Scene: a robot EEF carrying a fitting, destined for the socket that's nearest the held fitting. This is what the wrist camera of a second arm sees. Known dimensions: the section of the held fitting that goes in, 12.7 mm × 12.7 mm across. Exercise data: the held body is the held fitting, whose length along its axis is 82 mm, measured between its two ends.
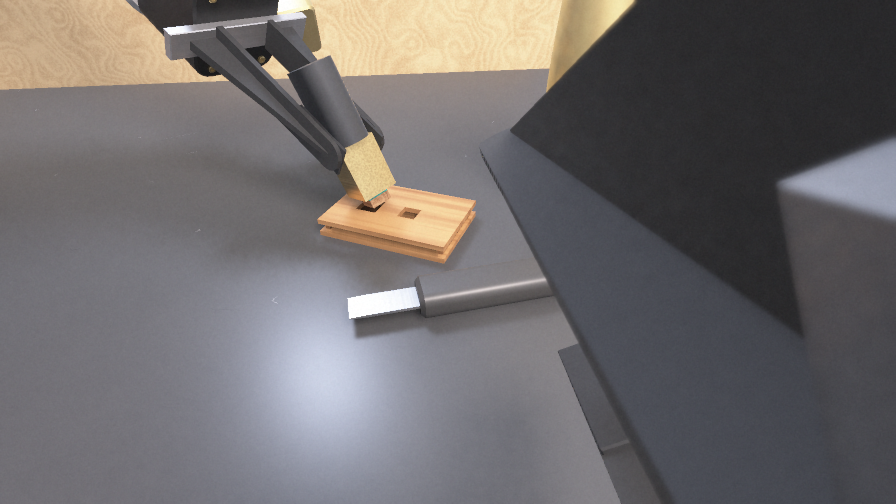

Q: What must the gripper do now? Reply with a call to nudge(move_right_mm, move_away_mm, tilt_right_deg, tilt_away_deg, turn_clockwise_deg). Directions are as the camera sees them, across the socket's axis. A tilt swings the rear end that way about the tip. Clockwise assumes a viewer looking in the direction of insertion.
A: nudge(-4.3, 2.3, 19, -11, -30)
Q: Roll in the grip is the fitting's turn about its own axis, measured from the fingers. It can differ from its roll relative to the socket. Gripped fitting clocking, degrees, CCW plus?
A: -16°
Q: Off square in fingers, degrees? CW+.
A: +16°
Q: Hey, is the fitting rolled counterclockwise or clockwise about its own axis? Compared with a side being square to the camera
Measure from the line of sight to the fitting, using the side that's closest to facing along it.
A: counterclockwise
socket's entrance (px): (370, 205)
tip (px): (377, 201)
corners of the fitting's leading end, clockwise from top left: (365, 205), (381, 195), (390, 197), (374, 208)
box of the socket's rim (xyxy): [355, 198, 385, 212]
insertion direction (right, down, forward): [0.02, 0.80, 0.60]
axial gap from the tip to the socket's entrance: 3.2 mm
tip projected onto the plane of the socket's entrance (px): (378, 206)
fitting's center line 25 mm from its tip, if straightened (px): (372, 163)
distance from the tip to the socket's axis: 4.9 mm
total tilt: 22°
